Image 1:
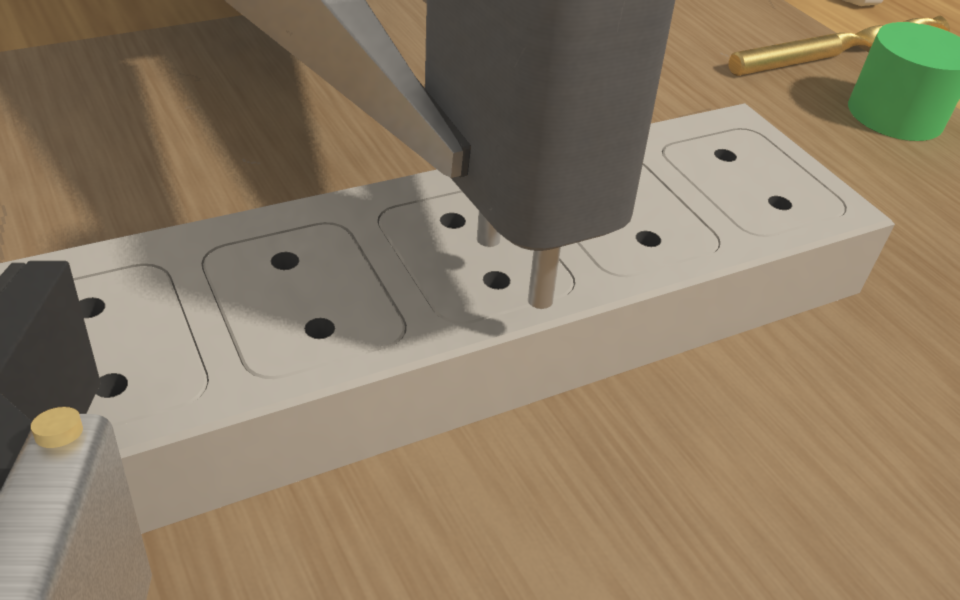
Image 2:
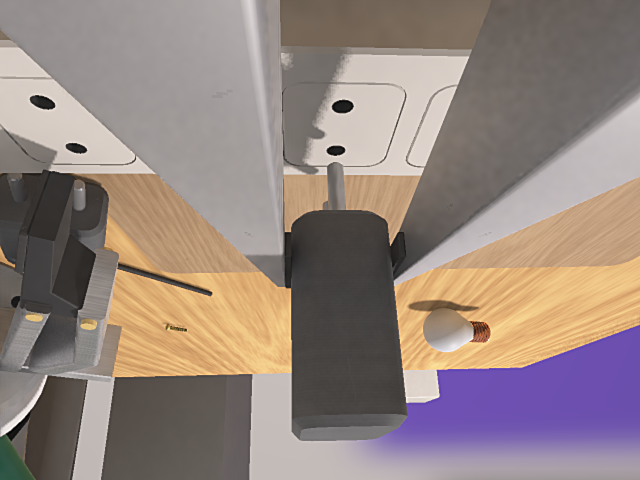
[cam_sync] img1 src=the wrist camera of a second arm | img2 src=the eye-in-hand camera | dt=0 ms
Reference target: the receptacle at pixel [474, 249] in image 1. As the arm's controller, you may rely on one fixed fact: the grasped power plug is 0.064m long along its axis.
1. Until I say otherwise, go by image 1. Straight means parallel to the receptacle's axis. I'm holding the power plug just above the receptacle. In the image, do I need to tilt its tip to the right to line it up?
No

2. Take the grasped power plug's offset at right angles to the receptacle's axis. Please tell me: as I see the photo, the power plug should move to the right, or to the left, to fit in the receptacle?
To the left

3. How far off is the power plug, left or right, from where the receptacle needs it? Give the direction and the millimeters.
8 mm right

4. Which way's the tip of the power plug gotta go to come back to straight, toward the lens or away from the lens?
Away

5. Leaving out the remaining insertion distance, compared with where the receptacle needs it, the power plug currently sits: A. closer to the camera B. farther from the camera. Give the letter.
A

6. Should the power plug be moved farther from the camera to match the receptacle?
Yes

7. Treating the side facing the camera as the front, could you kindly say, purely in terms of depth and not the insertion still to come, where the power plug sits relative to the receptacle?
In front of it
